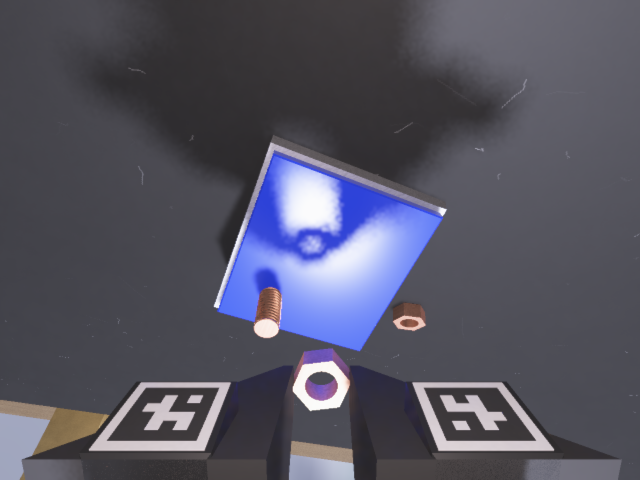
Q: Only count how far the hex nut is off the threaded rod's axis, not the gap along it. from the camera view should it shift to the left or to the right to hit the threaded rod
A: to the left

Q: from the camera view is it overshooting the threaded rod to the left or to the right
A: to the right

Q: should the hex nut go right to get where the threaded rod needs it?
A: no

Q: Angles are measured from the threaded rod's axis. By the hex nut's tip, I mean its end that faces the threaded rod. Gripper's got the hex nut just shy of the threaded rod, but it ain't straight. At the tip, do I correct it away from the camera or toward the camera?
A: Toward

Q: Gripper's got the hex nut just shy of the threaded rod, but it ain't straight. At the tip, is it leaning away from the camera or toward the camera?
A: Away

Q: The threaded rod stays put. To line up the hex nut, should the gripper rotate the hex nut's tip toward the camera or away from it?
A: Rotate the tip 17° toward the camera.

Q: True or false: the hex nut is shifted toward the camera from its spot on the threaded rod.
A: True

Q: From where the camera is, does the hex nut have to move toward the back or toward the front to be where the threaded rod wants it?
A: back

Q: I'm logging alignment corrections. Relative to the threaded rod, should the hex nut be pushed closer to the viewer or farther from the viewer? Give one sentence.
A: It should be pushed farther from the viewer.

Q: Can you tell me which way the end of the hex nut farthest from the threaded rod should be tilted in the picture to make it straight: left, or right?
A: Right
